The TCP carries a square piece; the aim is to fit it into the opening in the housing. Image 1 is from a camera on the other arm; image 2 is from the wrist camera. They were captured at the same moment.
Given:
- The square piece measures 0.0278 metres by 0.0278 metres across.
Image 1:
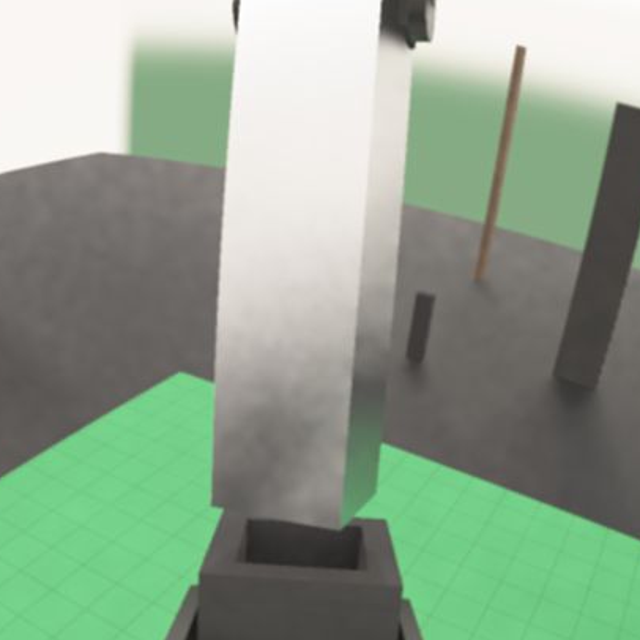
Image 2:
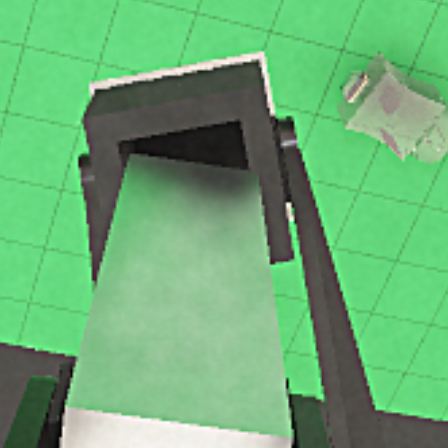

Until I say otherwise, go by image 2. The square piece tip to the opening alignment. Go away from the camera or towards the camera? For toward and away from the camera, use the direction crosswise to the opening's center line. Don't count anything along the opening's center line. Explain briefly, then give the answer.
Image 2: tip at (184, 223), opening at (190, 190)
Image 1: tip at (297, 499), opening at (303, 542)
Let g be the gap along the axis, d the offset away from image 2's camera, and s the offset to the right in image 2
s ≈ -0.7 mm
In image 2 it looks 7.3 mm out along the axis: 0.27 g + 0.96 d = 7.3
In image 1 it looks 9.2 mm out along the axis: 0.93 g - 0.35 d - 0.09 s = 9.2
Solving: g = 11.5 mm, d = 4.4 mm
=> towards

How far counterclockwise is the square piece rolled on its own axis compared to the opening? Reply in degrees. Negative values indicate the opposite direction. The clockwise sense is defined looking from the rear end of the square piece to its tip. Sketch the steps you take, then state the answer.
Across its tip, its midline runs from (121, 214) to (247, 232)
Matched to the opening, that would run from (122, 234) to (247, 212)
So it's rolled about 19° clockwise
=> -19

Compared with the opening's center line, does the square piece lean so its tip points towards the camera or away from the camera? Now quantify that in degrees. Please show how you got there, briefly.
If it were straight, the square piece would be seen about 17° from end-on
It's seen about 17° from end-on
Its rear end leans 17 - 17 = 0°
=> 0°

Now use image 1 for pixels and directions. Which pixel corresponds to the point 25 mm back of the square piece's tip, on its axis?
(305, 384)

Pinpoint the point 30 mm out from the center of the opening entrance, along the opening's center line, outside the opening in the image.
(311, 411)

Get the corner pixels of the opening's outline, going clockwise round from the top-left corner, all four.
(247, 518), (361, 526), (368, 571), (234, 562)

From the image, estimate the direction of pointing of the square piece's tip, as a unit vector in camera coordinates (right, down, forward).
[-0.07, 0.95, 0.30]

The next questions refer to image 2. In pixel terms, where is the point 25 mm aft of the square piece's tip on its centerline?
(181, 260)

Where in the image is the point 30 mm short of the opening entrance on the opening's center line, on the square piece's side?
(187, 230)

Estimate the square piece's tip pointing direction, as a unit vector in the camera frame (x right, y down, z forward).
[-0.01, -0.31, 0.95]

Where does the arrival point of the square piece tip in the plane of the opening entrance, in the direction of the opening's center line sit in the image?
(185, 208)

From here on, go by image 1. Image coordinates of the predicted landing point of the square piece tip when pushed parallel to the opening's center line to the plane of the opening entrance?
(294, 549)

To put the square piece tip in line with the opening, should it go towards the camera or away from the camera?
away

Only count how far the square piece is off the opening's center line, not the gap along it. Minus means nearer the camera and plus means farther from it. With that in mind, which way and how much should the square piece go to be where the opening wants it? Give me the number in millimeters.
+4.1 mm
